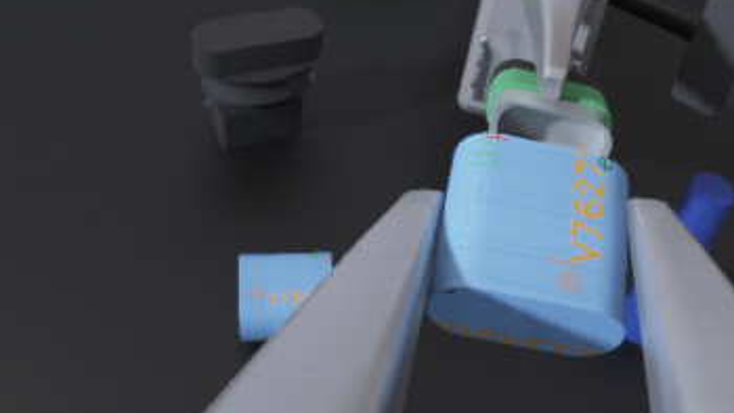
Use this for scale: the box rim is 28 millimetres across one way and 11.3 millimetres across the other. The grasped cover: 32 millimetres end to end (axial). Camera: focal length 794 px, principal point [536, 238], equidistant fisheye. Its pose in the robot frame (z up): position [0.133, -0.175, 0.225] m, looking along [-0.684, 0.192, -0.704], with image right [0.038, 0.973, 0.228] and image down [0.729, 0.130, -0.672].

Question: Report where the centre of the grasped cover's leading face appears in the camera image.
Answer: [541, 171]
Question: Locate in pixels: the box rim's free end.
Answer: [550, 135]
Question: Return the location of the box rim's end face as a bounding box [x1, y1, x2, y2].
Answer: [488, 101, 611, 168]
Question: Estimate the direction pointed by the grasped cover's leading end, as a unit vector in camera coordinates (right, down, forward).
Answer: [0.08, -0.81, 0.58]
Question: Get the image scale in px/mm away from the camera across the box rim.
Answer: 4.2
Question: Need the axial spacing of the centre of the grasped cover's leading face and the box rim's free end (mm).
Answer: 33 mm
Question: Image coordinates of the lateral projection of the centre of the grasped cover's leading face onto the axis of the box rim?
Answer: [555, 189]
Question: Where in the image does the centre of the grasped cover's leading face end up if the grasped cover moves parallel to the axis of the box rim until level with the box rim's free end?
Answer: [538, 120]
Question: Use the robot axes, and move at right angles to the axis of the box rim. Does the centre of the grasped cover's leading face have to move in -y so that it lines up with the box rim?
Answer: no
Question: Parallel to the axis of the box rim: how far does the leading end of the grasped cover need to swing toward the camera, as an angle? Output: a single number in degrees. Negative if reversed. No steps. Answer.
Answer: -28.7
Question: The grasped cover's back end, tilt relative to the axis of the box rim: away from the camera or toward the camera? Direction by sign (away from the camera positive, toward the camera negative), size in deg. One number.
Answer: 28.7
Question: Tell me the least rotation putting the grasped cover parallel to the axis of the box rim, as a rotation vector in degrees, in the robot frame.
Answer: [-3, -29, -2]
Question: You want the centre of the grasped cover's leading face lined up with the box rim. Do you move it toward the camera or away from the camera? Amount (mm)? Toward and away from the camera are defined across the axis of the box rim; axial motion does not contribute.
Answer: away, 4 mm
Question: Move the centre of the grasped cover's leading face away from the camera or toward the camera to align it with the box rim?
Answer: away
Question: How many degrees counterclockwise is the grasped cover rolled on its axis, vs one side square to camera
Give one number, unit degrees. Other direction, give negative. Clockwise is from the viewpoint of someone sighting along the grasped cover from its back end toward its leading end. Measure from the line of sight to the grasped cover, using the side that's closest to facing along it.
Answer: -10.7
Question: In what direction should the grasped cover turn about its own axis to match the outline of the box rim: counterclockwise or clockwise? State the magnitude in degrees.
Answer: counterclockwise, 0.3°
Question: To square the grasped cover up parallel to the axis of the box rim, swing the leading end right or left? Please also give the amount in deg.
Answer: left, 6.9°
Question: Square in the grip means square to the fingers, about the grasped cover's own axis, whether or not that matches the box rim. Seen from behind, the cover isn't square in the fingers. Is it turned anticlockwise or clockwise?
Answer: clockwise
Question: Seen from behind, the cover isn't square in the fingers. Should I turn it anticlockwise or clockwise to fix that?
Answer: anticlockwise
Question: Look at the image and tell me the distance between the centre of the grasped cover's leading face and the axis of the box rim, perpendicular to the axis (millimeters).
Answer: 4 mm
